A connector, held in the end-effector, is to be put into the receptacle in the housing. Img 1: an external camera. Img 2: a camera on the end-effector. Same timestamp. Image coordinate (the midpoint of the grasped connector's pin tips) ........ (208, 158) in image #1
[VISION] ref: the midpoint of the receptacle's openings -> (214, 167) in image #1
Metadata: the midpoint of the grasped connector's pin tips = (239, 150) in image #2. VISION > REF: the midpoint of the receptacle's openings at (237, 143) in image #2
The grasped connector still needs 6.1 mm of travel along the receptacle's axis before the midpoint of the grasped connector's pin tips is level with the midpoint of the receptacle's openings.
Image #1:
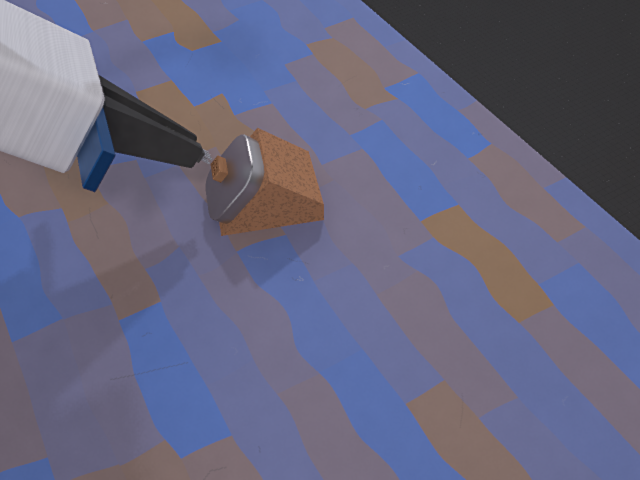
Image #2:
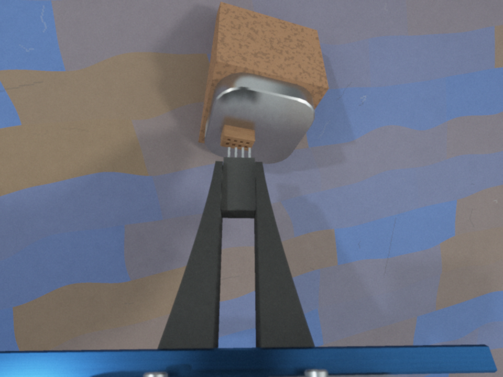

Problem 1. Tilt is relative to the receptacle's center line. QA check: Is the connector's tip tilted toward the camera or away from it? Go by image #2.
The tip is tilted 4° away from the camera.

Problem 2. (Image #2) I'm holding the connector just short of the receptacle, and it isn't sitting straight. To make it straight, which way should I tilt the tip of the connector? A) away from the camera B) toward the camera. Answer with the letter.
B

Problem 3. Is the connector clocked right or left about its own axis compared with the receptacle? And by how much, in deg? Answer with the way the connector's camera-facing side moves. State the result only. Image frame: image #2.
Left, 14°

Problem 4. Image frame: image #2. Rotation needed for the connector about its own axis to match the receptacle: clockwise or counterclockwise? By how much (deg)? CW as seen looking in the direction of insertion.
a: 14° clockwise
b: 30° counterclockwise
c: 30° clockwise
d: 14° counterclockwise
a

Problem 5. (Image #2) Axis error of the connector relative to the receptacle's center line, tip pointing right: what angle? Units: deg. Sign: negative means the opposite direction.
0

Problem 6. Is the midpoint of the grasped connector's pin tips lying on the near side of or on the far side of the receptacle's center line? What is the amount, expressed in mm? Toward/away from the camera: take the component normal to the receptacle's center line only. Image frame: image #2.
Near side, 3.9 mm

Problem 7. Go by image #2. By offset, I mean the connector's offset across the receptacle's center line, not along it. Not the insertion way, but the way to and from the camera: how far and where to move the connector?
3.9 mm farther from the camera
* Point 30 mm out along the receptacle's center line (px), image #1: (165, 147)
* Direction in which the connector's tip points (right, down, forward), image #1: [0.73, 0.35, 0.59]
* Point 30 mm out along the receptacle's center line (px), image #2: (236, 212)
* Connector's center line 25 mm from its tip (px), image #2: (238, 207)
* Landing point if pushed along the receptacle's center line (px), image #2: (239, 137)
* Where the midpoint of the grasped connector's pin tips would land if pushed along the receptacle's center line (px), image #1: (218, 162)
